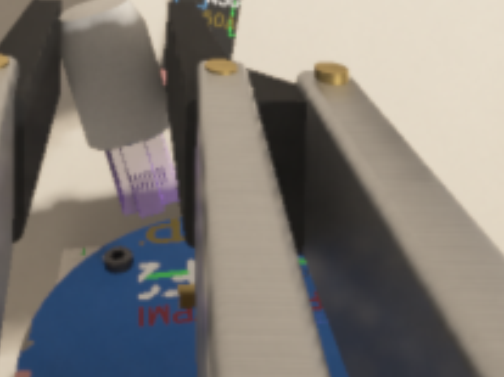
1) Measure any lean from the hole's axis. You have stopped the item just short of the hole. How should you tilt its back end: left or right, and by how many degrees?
Right, 9.0°

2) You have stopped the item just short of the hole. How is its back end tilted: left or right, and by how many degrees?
Left, 9.0°

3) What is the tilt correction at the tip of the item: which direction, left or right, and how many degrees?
Left, 9.0°

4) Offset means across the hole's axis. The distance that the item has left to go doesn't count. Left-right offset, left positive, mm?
8.7 mm

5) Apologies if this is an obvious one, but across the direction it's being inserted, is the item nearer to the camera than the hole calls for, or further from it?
nearer

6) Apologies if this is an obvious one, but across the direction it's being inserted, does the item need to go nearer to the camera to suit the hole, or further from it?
further

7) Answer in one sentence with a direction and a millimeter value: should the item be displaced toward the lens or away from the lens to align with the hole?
It should be displaced 3.2 mm away from the lens.
